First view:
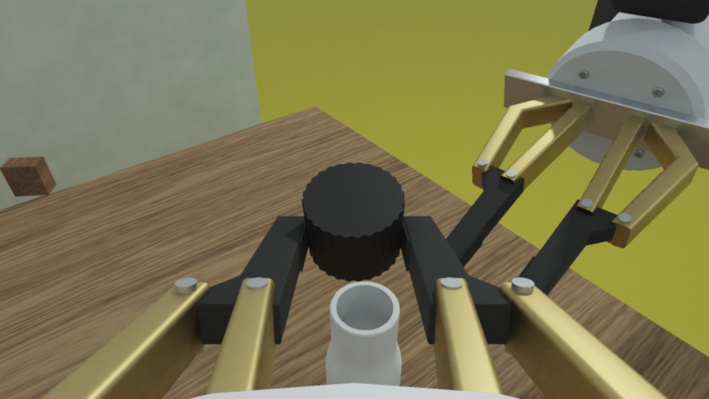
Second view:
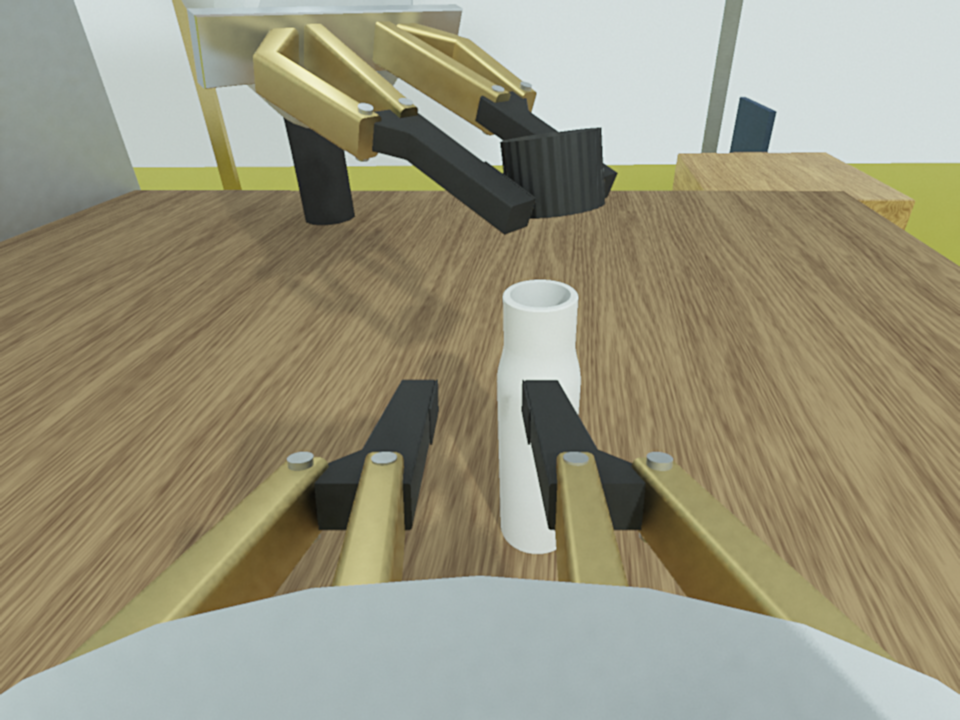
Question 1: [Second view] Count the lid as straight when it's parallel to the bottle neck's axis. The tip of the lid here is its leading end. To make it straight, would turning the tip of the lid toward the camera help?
No
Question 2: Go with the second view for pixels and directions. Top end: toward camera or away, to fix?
toward
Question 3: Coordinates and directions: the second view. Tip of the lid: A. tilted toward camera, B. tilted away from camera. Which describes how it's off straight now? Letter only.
A
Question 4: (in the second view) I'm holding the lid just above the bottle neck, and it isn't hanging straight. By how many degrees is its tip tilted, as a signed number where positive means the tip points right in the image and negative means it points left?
7°
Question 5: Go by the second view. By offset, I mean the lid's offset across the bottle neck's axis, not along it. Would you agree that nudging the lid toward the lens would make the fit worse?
No
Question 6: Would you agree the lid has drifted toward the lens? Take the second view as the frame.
No
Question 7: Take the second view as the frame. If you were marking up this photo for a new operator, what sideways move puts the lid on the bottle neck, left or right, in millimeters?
Left, 4 mm
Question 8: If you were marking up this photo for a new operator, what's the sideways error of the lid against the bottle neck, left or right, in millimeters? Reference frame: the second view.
Right, 4 mm
